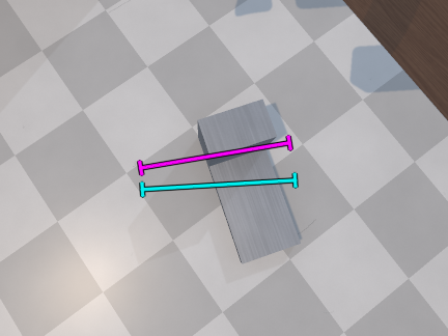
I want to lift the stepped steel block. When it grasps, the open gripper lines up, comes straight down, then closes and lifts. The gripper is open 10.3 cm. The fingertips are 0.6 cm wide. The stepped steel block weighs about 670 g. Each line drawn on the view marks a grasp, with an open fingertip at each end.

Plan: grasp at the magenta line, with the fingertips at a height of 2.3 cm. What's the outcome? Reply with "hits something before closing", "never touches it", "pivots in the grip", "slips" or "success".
success
